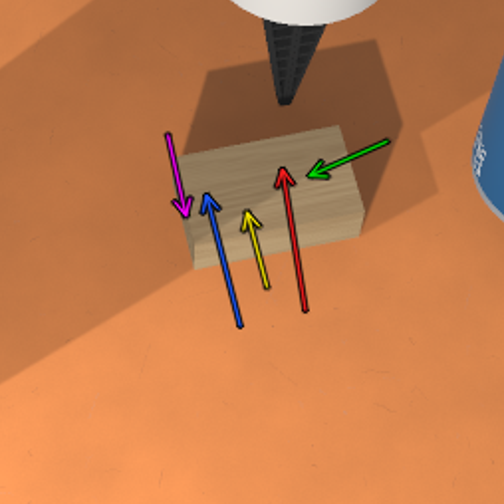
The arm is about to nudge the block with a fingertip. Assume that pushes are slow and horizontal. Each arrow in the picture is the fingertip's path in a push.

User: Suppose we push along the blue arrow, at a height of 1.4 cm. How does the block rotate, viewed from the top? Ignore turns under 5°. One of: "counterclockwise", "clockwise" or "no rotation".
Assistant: clockwise
